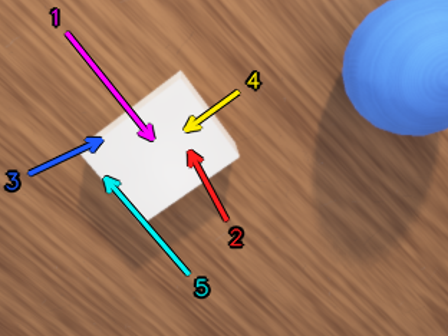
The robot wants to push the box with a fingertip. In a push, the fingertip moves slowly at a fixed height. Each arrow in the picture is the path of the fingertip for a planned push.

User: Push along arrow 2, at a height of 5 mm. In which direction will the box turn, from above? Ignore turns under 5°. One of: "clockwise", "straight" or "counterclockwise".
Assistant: counterclockwise
